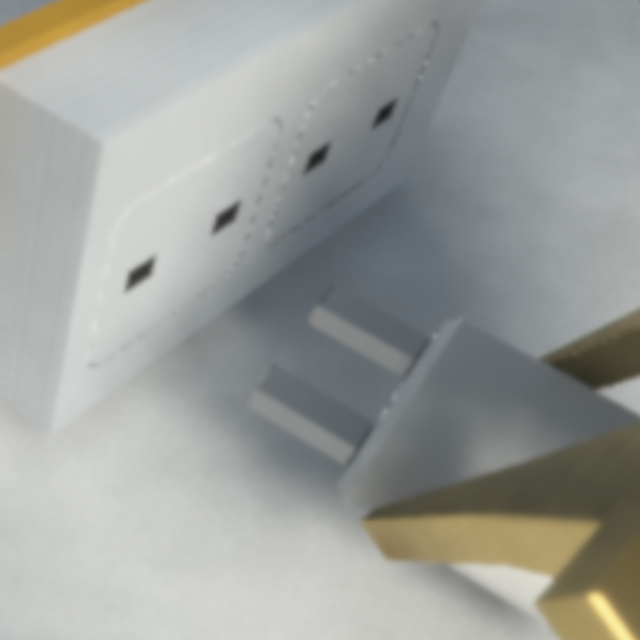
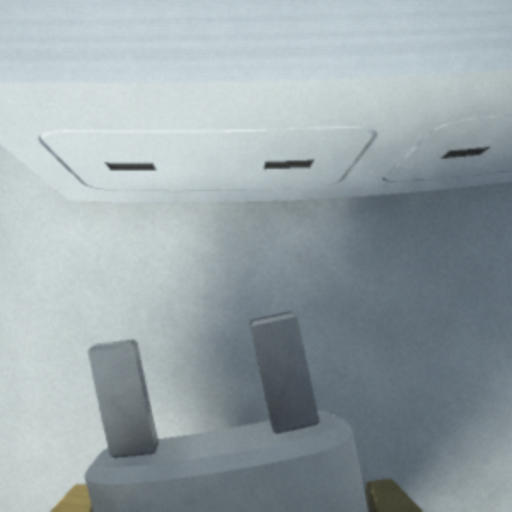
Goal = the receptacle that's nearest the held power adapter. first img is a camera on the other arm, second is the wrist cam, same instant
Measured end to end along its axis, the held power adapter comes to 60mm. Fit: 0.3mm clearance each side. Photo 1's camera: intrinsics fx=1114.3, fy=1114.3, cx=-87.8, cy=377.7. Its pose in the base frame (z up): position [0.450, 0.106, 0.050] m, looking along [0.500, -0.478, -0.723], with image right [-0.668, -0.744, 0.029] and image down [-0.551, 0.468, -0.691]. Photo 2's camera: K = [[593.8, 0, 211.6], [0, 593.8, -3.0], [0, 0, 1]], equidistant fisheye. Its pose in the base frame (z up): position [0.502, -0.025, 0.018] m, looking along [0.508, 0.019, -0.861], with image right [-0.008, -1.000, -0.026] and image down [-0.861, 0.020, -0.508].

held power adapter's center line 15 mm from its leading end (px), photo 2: (212, 431)
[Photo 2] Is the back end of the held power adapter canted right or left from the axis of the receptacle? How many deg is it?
11° right
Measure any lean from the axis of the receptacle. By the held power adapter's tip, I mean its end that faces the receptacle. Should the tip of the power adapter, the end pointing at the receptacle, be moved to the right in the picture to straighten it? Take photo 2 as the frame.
Yes
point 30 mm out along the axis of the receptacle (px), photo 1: (345, 344)
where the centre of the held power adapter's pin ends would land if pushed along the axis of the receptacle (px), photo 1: (170, 265)
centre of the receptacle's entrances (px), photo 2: (209, 166)
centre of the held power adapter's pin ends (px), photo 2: (191, 331)
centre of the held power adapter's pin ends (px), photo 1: (289, 341)
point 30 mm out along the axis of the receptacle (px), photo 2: (211, 383)
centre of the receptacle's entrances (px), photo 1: (184, 244)
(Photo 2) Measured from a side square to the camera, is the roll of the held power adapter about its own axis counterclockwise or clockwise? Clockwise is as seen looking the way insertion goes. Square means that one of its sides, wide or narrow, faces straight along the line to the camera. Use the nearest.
counterclockwise
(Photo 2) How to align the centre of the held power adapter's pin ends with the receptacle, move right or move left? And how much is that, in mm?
3 mm right
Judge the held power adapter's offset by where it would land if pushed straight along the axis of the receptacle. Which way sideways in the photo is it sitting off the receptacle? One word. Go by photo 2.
left
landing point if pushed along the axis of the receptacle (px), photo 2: (191, 171)
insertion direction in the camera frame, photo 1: [-0.67, -0.55, 0.50]
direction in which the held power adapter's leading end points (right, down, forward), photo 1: [-0.78, -0.53, 0.33]
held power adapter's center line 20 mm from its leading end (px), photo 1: (412, 412)
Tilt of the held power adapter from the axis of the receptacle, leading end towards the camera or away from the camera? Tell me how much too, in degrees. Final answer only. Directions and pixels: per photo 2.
6° towards
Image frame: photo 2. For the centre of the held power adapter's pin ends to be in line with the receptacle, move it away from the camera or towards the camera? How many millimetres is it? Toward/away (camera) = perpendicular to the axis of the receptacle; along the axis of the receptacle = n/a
3 mm towards
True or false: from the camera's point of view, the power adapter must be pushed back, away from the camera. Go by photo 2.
False
